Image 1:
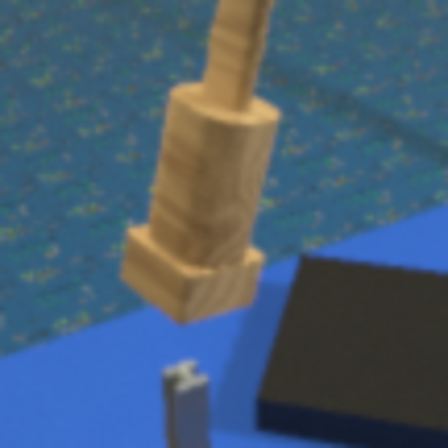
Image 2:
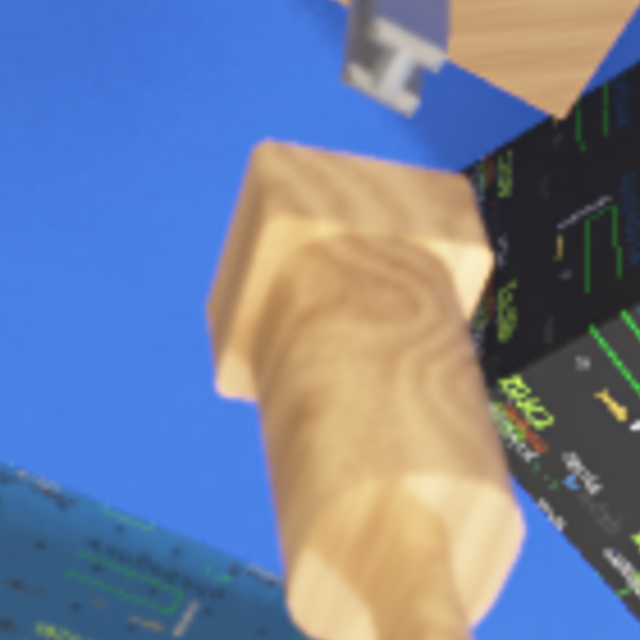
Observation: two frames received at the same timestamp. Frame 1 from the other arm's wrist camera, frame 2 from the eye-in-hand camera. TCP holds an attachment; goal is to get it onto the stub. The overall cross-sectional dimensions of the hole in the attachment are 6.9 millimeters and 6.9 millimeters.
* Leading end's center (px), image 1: (186, 291)
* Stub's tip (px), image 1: (185, 371)
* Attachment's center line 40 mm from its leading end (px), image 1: (237, 42)
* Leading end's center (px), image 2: (335, 245)
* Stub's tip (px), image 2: (393, 73)
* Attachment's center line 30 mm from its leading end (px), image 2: (402, 550)
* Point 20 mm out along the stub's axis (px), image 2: (381, 207)
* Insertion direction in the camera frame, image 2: [0.00, -0.68, 0.74]
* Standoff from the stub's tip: 20.6 mm
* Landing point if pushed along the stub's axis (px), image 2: (352, 105)
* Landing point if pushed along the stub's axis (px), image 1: (188, 387)

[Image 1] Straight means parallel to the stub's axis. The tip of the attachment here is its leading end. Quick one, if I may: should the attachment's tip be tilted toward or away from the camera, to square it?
Away

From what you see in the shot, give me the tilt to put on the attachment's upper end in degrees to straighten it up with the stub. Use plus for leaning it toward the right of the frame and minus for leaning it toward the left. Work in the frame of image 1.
-11°

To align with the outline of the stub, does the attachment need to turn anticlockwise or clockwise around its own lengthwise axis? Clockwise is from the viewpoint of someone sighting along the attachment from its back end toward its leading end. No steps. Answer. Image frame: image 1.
Clockwise

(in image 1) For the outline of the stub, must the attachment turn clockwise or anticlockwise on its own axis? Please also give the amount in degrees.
Clockwise, 11°

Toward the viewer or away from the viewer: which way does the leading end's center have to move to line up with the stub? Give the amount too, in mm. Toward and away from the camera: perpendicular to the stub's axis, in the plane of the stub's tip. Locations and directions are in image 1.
Away, 4.3 mm

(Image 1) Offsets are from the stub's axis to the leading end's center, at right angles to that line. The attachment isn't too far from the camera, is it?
No, it isn't.

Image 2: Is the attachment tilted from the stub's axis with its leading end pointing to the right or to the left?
Left

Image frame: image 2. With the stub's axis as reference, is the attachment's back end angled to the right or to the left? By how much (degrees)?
Right, 12°

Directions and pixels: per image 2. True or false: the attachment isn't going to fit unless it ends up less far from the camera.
True

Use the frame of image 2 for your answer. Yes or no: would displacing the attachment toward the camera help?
Yes
